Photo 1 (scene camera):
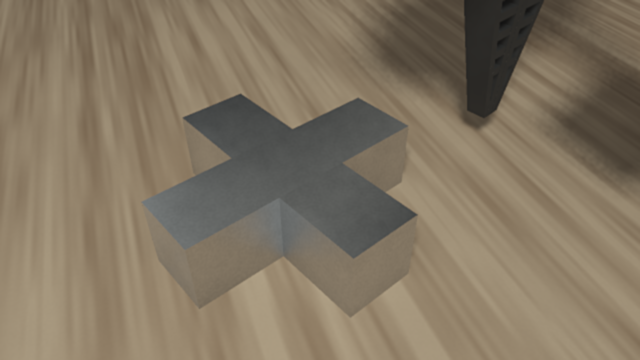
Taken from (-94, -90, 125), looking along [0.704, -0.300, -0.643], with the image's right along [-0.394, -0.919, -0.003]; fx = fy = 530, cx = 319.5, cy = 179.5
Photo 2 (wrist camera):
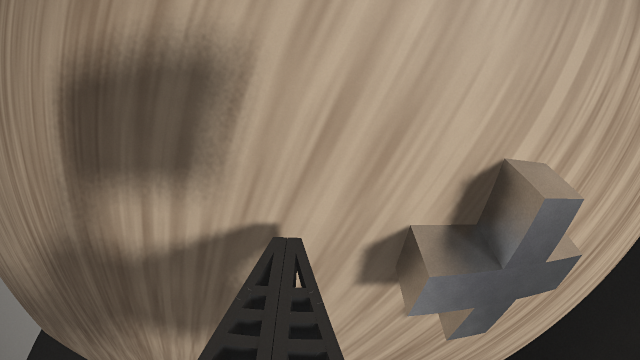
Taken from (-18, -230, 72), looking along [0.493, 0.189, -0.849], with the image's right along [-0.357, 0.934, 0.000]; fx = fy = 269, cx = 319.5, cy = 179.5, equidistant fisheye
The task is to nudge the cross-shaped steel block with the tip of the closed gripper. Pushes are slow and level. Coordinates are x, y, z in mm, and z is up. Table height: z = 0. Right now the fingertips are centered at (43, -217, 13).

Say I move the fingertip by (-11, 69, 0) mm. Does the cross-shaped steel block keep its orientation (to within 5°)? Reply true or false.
true

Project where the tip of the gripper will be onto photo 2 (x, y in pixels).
(469, 265)

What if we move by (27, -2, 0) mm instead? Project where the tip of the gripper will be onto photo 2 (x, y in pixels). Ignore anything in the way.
(264, 289)
